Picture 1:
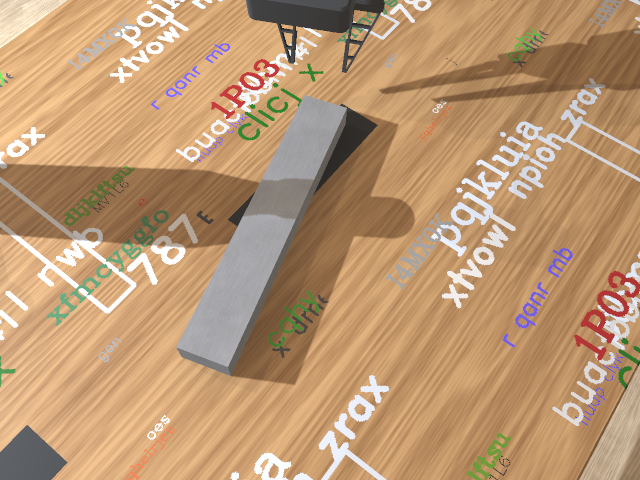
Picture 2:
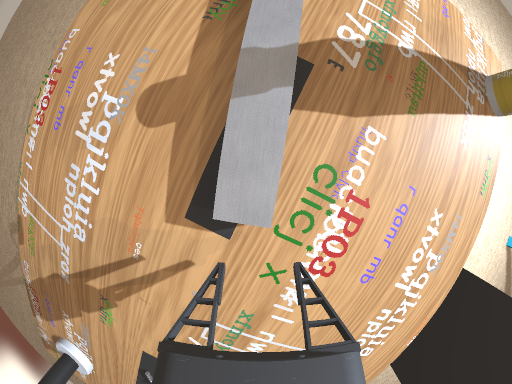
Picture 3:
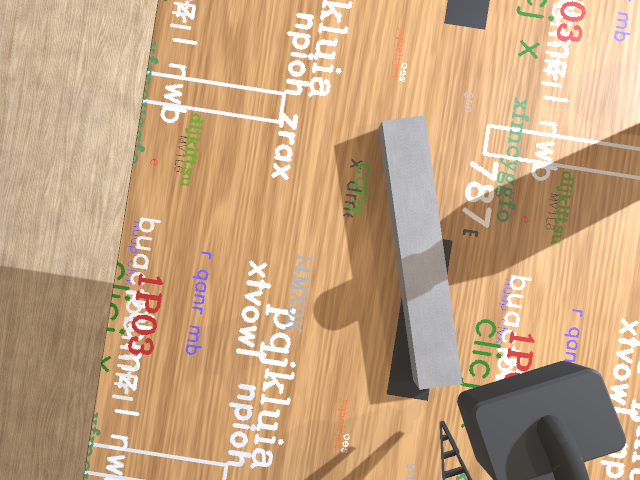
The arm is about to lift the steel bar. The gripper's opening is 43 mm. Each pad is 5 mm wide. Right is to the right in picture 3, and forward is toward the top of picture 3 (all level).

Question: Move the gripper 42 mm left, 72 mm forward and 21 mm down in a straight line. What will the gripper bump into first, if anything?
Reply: The steel bar
